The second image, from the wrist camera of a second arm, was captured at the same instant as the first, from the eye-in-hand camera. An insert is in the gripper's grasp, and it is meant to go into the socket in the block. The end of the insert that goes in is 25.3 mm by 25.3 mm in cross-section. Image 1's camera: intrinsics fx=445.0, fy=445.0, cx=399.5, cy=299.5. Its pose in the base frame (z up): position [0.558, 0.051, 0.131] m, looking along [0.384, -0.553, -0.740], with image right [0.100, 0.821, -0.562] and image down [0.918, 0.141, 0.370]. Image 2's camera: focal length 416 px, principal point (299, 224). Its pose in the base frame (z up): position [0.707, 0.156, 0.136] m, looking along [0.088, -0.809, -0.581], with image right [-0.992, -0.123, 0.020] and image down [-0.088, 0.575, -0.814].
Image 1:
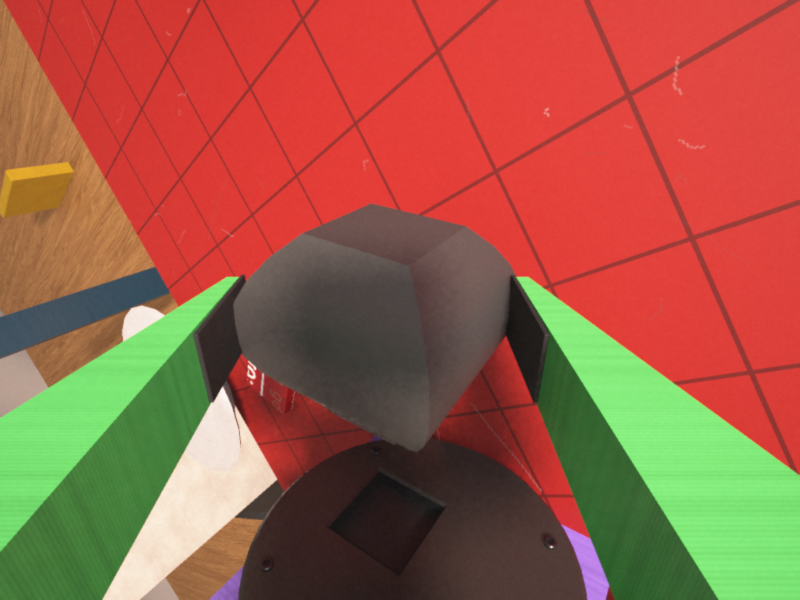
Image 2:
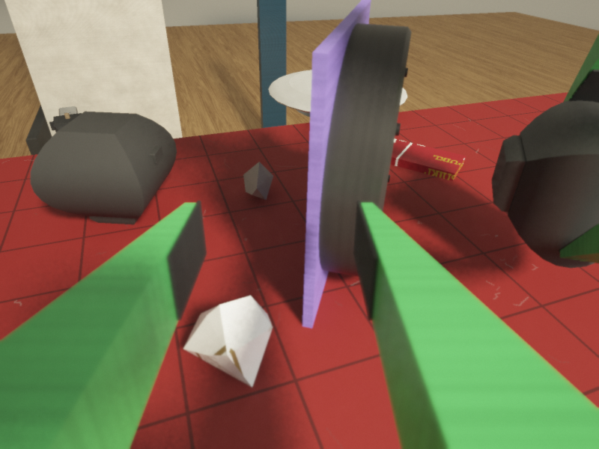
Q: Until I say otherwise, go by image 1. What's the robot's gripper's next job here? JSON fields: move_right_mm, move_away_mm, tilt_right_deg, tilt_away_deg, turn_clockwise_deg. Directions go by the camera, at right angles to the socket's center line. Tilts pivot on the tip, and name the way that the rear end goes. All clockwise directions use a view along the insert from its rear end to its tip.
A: {"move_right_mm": 0.8, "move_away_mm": 0.7, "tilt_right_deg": -2, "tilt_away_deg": 4, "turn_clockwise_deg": 2}

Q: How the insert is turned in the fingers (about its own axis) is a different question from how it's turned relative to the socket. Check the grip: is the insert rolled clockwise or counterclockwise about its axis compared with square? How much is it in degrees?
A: clockwise, 32°

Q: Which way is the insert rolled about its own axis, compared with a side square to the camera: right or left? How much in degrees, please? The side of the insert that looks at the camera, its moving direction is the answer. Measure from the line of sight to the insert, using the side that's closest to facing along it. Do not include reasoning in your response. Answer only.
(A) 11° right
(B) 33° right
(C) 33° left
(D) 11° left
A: C

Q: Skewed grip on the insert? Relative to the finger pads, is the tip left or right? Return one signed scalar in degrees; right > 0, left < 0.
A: -2

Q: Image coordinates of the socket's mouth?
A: (387, 514)

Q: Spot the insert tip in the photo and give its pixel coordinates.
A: (382, 406)

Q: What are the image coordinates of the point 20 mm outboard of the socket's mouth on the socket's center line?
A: (386, 472)

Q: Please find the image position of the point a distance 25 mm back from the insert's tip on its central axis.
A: (384, 336)

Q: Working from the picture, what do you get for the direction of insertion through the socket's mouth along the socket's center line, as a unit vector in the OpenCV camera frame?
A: [0.00, 0.89, 0.45]

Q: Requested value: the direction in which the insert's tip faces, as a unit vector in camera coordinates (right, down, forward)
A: [-0.04, 0.86, 0.50]

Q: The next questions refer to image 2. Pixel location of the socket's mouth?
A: (390, 160)

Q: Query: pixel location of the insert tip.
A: (498, 171)

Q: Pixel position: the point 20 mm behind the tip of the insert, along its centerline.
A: (547, 177)

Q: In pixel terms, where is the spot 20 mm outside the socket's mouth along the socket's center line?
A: (434, 165)

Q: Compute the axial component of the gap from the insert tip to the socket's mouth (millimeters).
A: 48.0 mm

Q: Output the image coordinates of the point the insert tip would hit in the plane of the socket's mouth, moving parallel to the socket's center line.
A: (390, 158)

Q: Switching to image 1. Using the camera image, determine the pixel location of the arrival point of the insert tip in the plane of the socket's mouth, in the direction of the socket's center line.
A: (385, 516)
